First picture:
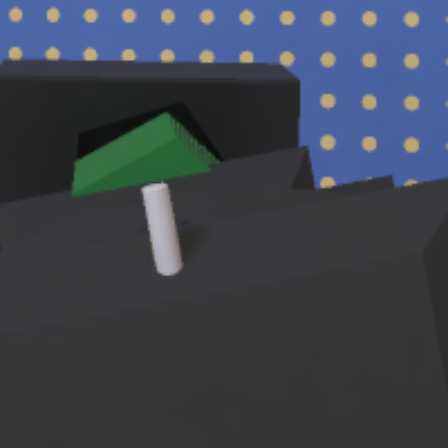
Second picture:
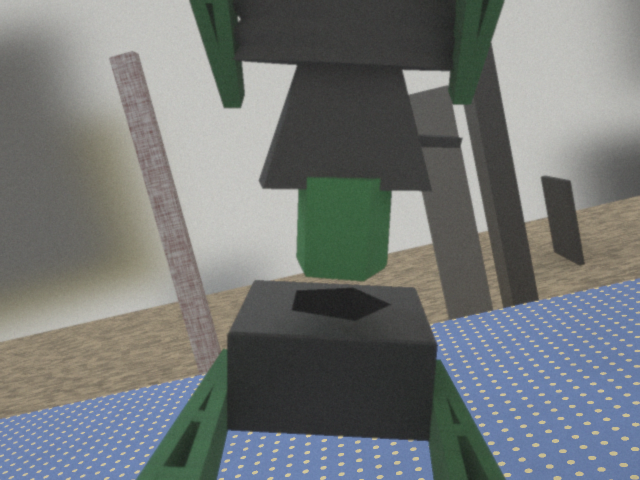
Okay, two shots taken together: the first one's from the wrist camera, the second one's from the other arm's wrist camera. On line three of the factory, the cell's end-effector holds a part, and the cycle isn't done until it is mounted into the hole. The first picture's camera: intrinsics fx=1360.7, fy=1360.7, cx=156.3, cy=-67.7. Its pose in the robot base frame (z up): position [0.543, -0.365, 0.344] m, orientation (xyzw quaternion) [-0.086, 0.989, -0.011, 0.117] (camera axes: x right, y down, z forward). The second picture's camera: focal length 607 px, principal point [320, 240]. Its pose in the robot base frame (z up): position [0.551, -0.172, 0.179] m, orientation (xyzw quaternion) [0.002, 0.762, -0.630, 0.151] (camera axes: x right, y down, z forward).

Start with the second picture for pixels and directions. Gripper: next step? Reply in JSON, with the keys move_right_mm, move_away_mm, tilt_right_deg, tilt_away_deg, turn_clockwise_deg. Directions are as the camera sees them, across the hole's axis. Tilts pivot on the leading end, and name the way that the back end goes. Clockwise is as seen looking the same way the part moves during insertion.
{"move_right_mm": -0.1, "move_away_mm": -0.6, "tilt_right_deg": 0, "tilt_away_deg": 0, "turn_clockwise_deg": 12}
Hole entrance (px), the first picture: [152, 189]
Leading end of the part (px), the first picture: [154, 197]
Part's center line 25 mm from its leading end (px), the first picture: [162, 236]
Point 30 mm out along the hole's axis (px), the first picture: [160, 233]
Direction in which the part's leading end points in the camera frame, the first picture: [-0.04, -0.01, 1.00]
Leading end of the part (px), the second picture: [339, 268]
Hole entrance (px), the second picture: [337, 301]
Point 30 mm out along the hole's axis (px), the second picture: [342, 191]
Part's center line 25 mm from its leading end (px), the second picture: [343, 175]
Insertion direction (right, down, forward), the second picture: [-0.04, 0.97, 0.22]
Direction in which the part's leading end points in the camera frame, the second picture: [-0.04, 0.97, 0.22]
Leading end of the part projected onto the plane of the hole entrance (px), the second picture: [337, 301]
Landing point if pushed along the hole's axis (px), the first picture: [152, 185]
